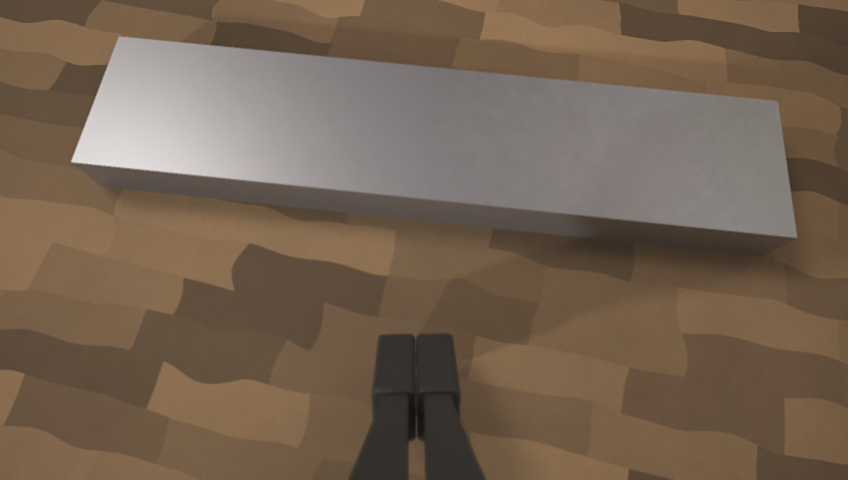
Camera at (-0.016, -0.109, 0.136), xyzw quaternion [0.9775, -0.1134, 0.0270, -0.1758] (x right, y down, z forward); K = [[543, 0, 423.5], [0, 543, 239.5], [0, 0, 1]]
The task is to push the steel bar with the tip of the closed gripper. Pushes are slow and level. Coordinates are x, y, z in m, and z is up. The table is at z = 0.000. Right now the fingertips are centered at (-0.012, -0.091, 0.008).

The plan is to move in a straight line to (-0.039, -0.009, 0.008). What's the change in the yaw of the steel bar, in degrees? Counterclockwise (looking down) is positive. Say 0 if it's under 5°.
-20

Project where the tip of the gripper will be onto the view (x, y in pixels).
(256, 91)

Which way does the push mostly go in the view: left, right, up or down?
up

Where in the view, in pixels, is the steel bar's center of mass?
(435, 144)

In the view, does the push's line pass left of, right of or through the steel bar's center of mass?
Left of it
